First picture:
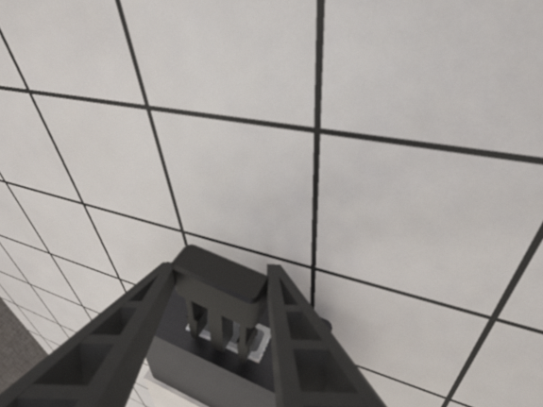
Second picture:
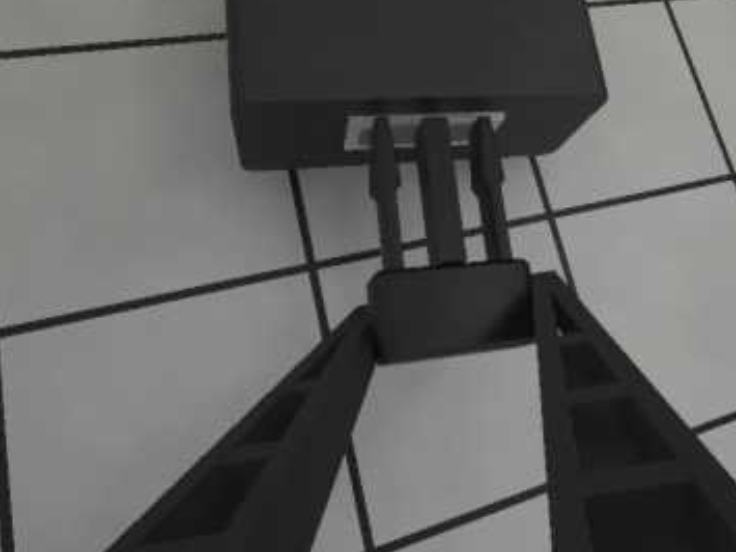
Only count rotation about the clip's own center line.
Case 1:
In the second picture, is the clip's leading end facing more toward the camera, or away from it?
away
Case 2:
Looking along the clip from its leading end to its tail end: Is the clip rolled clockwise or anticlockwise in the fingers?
anticlockwise
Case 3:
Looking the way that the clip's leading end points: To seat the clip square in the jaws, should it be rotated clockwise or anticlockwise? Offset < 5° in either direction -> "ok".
anticlockwise
